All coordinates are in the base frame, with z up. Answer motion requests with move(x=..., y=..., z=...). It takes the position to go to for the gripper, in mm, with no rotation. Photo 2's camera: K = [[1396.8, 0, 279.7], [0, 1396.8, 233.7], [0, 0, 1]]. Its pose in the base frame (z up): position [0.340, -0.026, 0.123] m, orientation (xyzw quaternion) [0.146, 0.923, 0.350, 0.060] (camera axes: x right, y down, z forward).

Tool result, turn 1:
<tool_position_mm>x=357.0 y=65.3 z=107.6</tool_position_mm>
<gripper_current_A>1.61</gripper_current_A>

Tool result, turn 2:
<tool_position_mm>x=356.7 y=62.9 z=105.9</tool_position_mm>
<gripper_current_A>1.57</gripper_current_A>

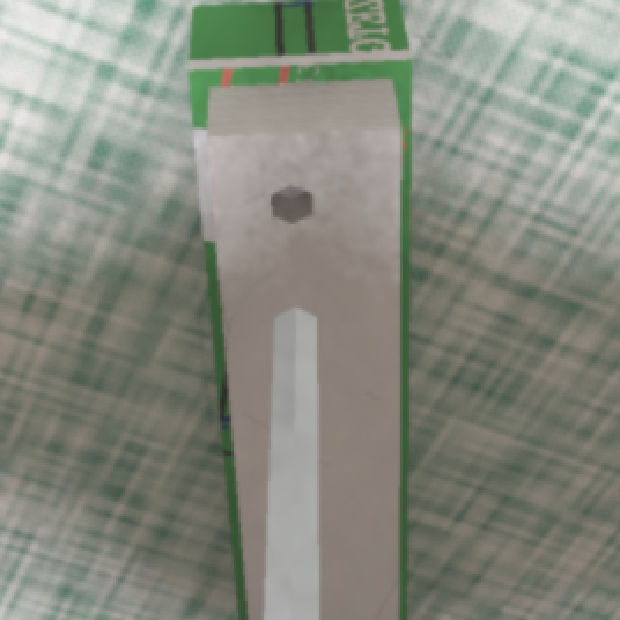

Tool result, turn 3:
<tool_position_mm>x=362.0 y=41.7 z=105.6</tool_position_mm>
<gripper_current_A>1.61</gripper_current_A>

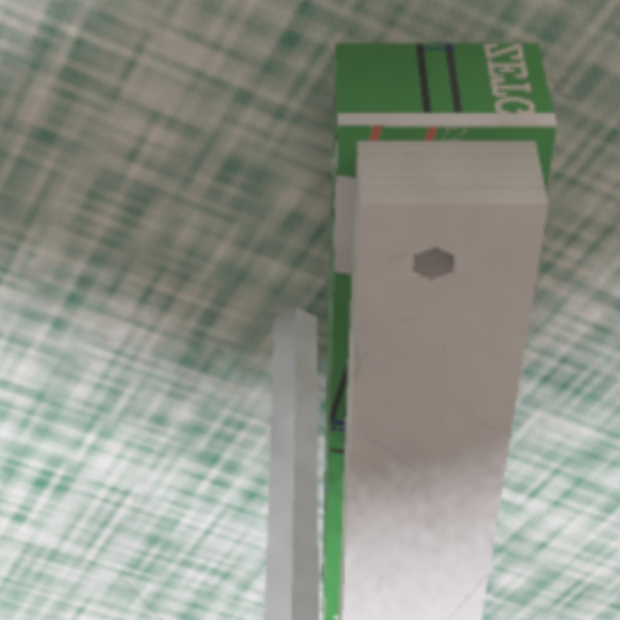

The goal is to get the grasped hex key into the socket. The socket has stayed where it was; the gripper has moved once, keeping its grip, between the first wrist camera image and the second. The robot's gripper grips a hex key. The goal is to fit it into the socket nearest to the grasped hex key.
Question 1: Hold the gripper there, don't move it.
move(x=362.0, y=41.7, z=105.6)
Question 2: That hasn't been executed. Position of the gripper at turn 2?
x=356.7 y=62.9 z=105.9
